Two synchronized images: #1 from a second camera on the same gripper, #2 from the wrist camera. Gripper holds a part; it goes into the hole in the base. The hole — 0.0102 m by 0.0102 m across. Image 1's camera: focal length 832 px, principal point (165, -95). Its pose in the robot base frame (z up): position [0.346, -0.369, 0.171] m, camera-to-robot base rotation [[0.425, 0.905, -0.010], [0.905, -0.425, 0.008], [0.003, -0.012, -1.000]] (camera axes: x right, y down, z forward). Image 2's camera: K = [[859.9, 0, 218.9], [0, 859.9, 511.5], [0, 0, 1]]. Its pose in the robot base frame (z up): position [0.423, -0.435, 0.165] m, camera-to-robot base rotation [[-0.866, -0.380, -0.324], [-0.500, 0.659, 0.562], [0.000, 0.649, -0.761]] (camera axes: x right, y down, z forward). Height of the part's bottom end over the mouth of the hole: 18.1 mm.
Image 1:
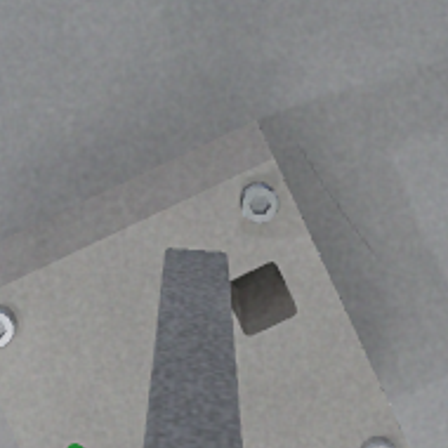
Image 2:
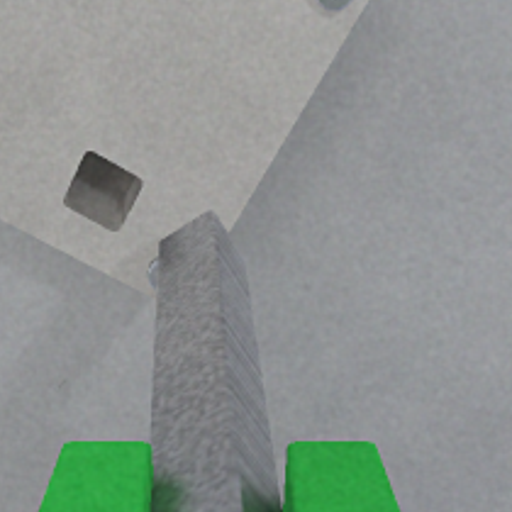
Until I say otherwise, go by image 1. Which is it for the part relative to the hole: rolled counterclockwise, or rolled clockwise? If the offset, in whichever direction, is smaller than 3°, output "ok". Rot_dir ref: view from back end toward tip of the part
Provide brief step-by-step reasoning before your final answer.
Across its tip, its midline runs from (162, 278) to (226, 283)
Matched to the hole, that would run from (165, 294) to (223, 268)
So it's rolled about 28° clockwise
=> clockwise

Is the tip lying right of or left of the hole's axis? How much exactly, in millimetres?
left, 9.9 mm

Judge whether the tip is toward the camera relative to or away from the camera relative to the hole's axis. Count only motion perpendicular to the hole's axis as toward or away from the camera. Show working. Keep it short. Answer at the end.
Image 1: tip at (194, 281), hole at (260, 299)
Image 2: tip at (201, 252), hole at (102, 192)
Let g be the gap along the axis, d the offset away from image 1's camera, and s the offset to the right in image 1
s ≈ -9.9 mm
In image 1 it looks -4.6 mm out along the axis: 0.43 g + 0.9 d + 0.07 s = -4.6
In image 2 it looks 3.2 mm out along the axis: 0.36 g - 0.39 d + 0.85 s = 3.2
Solving: g = 18.2 mm, d = -13.0 mm
=> toward
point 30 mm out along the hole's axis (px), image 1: (286, 400)
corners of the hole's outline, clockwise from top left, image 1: (221, 284), (274, 259), (299, 313), (246, 338)
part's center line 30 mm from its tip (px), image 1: (192, 396)
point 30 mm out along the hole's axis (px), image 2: (79, 274)
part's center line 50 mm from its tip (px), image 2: (212, 446)
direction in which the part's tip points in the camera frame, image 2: [-0.04, -0.63, 0.78]
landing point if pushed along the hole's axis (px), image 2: (203, 205)
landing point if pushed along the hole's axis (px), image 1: (190, 235)
